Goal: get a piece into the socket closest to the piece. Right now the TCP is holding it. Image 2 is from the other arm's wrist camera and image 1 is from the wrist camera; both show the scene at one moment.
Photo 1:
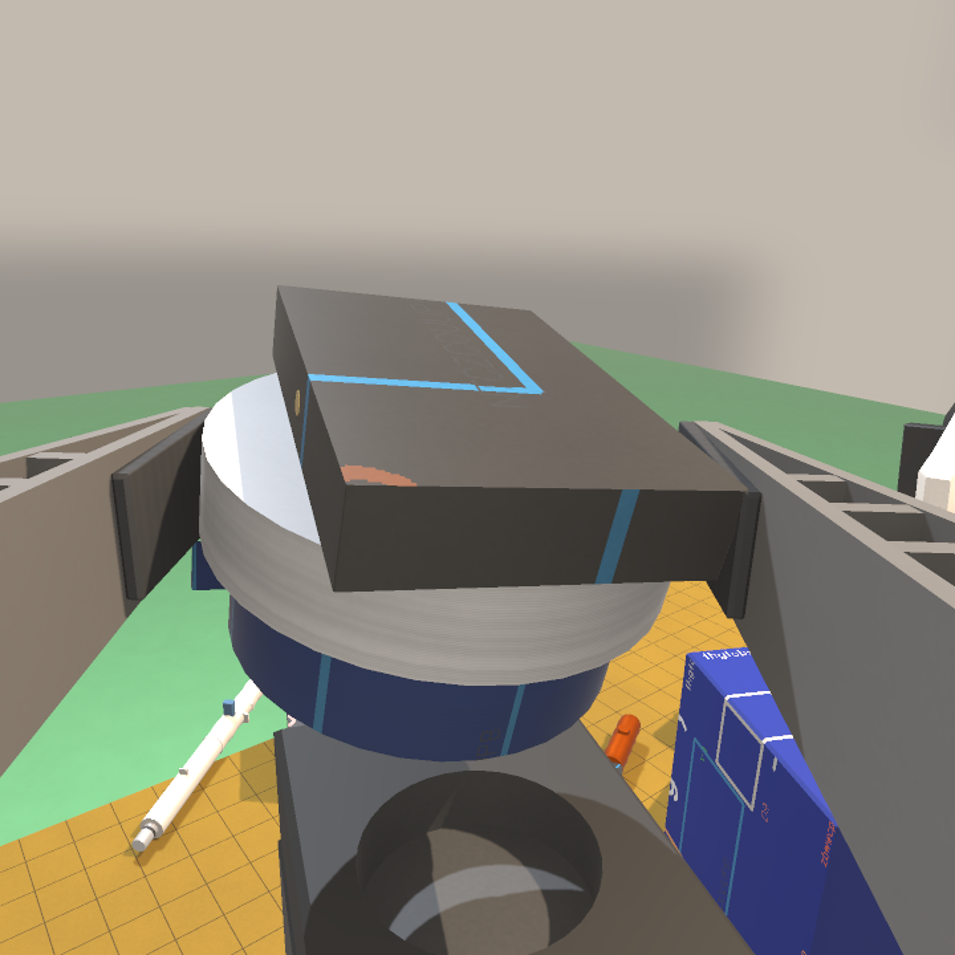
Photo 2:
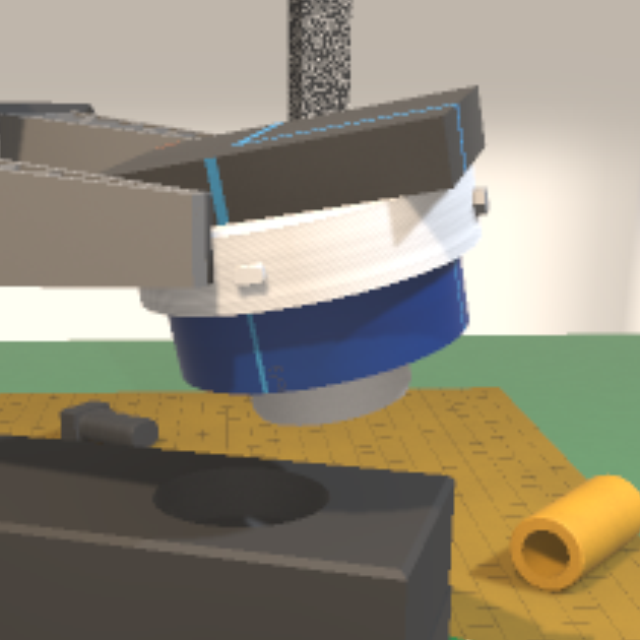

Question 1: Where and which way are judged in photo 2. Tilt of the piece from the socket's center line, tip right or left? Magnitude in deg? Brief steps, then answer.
Tip at (332, 397)
30 mm back along its center line: (301, 229)
If it were straight, that would be at (335, 224)
The difference has a component of 34.6 px left
At about 5.97 px/mm, that's 34.6 / 5.97 = 5.8 mm
Its upper end leans asin(5.8 / 30) = 11° that way, so its tip points right
Answer: right, 11°
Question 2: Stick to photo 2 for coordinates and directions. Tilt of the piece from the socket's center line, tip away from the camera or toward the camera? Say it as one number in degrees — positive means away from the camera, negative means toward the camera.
3
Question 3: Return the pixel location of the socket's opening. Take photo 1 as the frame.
(479, 852)
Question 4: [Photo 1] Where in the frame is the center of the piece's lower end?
(412, 675)
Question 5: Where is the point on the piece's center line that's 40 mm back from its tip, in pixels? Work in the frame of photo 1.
(460, 414)
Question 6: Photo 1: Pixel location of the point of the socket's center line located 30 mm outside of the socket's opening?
(485, 653)
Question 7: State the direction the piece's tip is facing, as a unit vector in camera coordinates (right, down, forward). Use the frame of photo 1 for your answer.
[-0.18, 0.88, 0.43]
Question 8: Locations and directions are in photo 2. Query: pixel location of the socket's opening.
(241, 495)
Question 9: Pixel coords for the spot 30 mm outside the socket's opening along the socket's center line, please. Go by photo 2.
(239, 332)
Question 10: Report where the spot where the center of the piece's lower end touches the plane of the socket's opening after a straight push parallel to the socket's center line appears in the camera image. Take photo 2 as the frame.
(331, 494)
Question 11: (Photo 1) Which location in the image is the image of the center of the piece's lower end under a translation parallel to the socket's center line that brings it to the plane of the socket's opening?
(412, 783)
